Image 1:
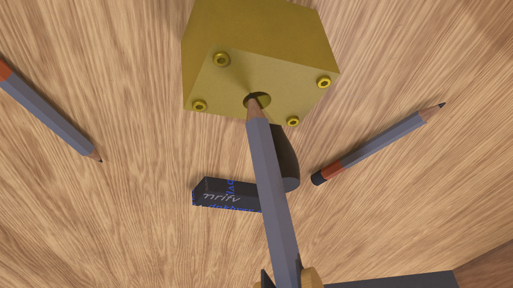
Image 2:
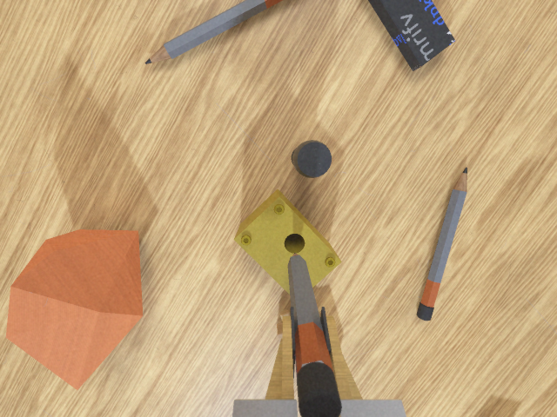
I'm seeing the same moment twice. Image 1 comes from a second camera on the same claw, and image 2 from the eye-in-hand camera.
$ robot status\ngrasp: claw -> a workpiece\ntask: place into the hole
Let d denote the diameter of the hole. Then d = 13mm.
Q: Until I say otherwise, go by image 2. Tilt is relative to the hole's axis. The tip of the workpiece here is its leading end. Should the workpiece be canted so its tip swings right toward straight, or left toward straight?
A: Left

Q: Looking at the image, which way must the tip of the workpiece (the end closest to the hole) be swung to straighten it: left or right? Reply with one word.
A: left

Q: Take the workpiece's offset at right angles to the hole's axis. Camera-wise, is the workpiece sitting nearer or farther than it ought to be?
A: farther

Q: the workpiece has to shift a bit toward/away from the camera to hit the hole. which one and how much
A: toward, 6.5 mm
